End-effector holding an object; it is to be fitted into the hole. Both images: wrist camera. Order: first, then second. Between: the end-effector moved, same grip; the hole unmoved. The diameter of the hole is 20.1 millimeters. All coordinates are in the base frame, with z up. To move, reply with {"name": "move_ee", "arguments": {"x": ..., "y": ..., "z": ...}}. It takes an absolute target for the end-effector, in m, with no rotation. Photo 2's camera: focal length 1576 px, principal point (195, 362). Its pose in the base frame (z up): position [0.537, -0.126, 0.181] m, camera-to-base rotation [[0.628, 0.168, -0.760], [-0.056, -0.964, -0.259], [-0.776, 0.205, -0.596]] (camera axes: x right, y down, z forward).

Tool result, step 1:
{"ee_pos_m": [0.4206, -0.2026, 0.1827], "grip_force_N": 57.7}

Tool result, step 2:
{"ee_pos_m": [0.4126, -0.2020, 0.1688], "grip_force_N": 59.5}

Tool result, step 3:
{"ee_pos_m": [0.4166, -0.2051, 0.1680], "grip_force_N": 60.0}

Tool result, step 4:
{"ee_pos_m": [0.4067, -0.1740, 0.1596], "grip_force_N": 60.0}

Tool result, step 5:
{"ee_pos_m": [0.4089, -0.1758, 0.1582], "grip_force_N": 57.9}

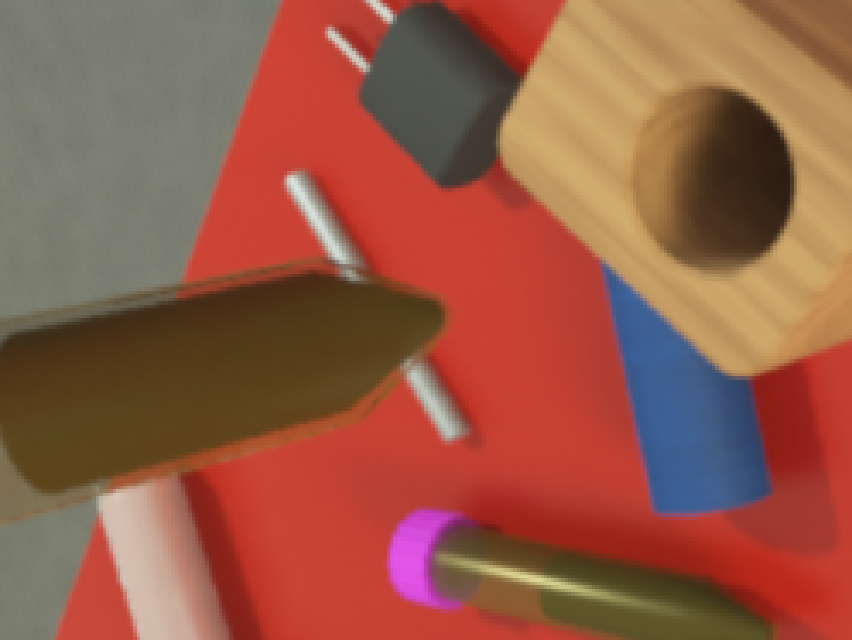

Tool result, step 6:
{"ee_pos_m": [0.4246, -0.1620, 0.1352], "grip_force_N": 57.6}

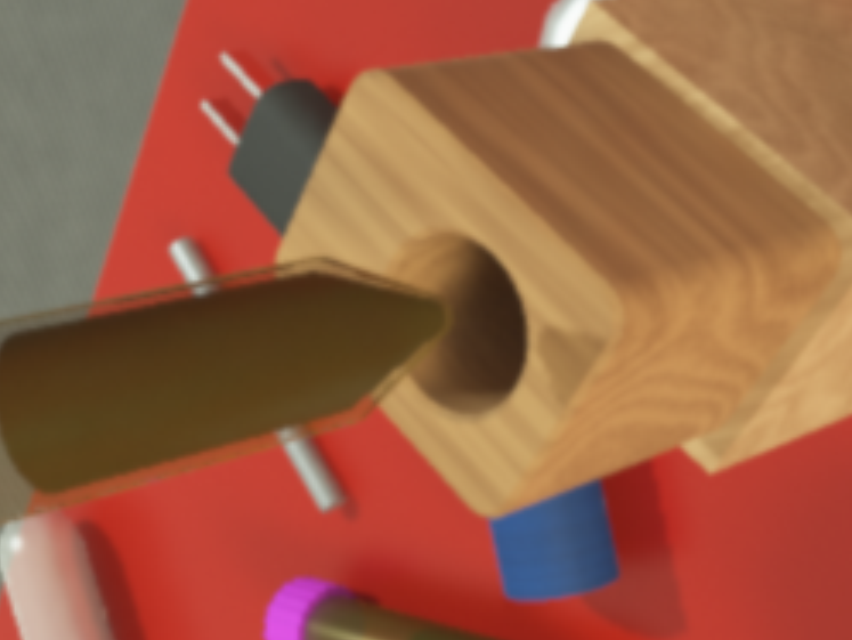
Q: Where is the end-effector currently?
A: [0.4246, -0.1620, 0.1352]
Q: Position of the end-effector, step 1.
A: [0.4206, -0.2026, 0.1827]
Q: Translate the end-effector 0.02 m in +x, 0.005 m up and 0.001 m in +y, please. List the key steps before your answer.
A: Now at [0.4246, -0.1620, 0.1352]
Move by [0.0200, 0.0010, 0.0050]
x: 0.4246 + 0.0200 = 0.4446
y: -0.1620 + 0.0010 = -0.1610
z: 0.1352 + 0.0050 = 0.1402
=> {"name": "move_ee", "arguments": {"x": 0.4446, "y": -0.1610, "z": 0.1402}}
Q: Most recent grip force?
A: 57.6 N
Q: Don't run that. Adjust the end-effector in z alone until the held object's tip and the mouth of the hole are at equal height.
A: {"name": "move_ee", "arguments": {"x": 0.4246, "y": -0.1620, "z": 0.1261}}
